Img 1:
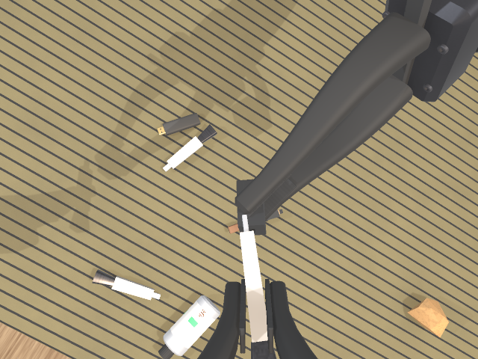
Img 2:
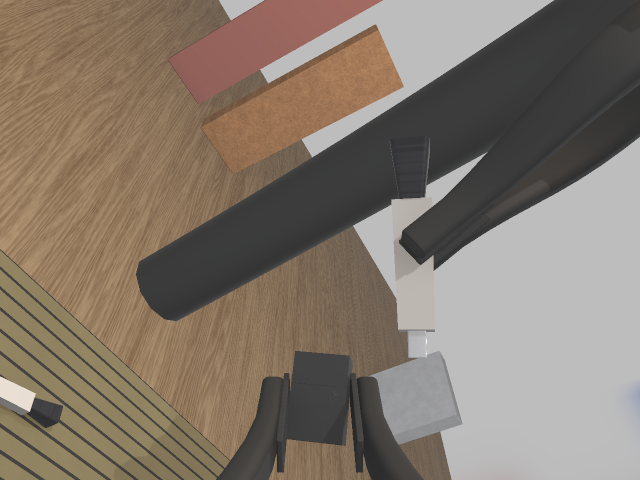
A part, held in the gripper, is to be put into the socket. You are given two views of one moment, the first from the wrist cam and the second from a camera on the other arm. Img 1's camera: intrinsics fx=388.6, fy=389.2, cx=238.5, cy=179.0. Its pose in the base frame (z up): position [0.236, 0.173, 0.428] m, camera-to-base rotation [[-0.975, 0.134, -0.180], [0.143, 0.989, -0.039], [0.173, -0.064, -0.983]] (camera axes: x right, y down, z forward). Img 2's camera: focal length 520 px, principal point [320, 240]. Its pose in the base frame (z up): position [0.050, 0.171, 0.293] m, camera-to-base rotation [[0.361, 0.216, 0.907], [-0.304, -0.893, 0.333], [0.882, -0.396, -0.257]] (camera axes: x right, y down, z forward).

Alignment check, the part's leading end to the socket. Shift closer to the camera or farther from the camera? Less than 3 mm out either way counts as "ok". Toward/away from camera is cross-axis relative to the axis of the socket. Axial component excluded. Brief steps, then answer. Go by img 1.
Img 1: tip at [244, 216], socket at [252, 230]
Img 2: tip at [417, 357], socket at [324, 356]
Let g be the gap along the axis, d the offset away from img 1's camera, and s the offset to the right in img 1
s ≈ -3.4 mm
In img 1 it looks -6.2 mm out along the axis: 0.95 g + 0.3 d = -6.2
In img 2 it looks 27.2 mm across the axis (right is positive): -0.98 d - 0.22 s = 27.2
Solving: g = 2.0 mm, d = -27.0 mm
Answer: Farther
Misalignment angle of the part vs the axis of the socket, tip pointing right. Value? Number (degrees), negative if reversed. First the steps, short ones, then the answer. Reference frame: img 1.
Tip at [244, 216]
50 mm back along its center line: [261, 343]
If it were straight, that would be at [249, 344]
The difference has a component of 11.8 px right
At about 2.68 px/mm, that's 11.8 / 2.68 = 4.4 mm
Its back end leans asin(4.4 / 50) = 5° that way, so its tip points left
Answer: -5
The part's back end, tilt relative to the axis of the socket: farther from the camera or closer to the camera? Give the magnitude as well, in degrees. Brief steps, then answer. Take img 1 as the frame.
If it were straight, the part would be seen about 70° from end-on
It's seen about 74° from end-on
Its back end leans 74 - 70 = 4° farther from the camera, so its tip points closer to the camera
Answer: 4° farther
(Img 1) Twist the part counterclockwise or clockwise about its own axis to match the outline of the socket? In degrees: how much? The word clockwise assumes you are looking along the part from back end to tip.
4° counterclockwise
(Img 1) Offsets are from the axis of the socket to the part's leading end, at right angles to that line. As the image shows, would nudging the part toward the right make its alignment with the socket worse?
No
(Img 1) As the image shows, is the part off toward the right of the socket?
No
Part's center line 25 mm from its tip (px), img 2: [414, 275]
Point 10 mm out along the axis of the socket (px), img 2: [328, 323]
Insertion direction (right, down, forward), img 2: [-0.11, 0.93, -0.36]
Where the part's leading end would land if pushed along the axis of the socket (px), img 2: [417, 365]
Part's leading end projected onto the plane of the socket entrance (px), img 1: [244, 211]
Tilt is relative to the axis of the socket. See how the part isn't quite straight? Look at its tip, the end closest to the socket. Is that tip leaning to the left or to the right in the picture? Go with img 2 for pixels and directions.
Right
